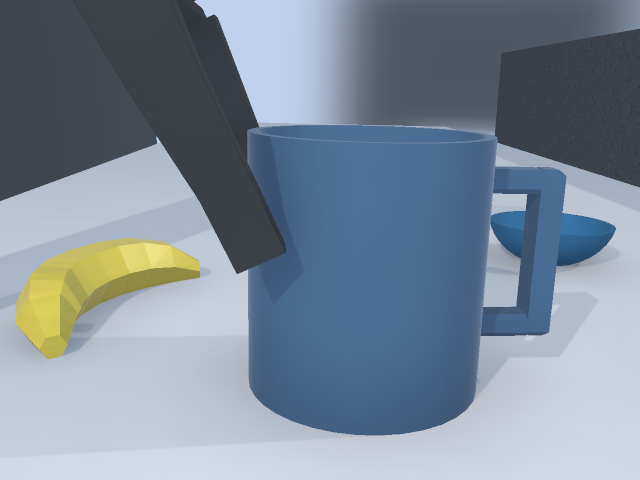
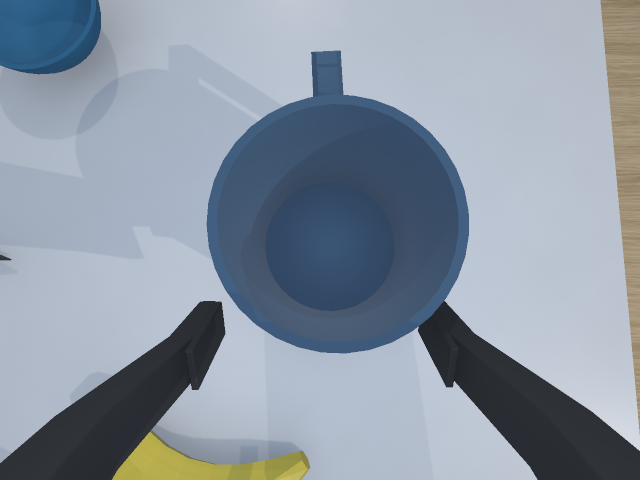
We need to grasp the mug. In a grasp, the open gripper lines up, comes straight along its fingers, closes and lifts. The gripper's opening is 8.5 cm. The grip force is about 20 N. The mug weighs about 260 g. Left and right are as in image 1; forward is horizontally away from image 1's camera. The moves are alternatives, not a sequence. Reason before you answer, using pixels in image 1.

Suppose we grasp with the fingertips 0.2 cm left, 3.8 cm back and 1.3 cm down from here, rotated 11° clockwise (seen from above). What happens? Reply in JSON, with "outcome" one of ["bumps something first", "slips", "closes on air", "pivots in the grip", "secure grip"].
Open fingertips: (211, 337) and (281, 255)
Their height above the table: 4.6 cm
Way in: a finger hits the mug at (256, 147).
Answer: {"outcome": "bumps something first"}

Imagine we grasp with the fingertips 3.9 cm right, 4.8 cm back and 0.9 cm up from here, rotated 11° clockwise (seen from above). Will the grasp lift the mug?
Open fingertips: (372, 273) and (390, 208)
Their height above the table: 6.7 cm
Way in: clear.
The fingers overlap it by 3.3 cm from their tips.
Width at the pads: 0.5 cm
Once gripped, the pads press on it about 5° from head-on.
Weight: about 260 g
Center of mass: (380, 279)
The pads can hold that.
Answer: Yes
